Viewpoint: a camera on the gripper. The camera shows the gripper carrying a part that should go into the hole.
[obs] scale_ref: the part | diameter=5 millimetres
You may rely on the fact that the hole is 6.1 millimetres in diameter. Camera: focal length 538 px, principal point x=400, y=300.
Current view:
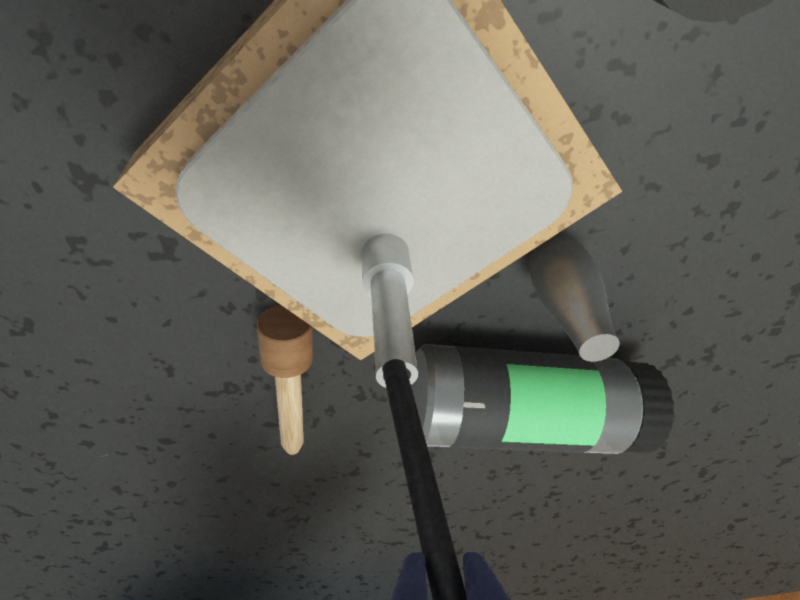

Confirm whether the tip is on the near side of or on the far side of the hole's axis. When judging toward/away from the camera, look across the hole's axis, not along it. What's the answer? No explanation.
Near side
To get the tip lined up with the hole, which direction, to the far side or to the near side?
Far side
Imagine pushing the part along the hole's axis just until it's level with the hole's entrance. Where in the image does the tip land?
x=393, y=364
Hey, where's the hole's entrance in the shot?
x=397, y=375
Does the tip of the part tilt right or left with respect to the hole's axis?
Left
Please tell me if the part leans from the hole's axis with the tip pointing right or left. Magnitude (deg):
Left, 6°
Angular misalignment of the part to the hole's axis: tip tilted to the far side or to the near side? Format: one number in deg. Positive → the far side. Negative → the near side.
0
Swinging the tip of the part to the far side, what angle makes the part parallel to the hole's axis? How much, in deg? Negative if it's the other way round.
0
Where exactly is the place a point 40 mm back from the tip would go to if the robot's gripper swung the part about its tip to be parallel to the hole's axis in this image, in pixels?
x=412, y=566
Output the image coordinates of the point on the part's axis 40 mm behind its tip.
x=440, y=561
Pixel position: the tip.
x=393, y=366
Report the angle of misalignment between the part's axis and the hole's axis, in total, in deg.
6°
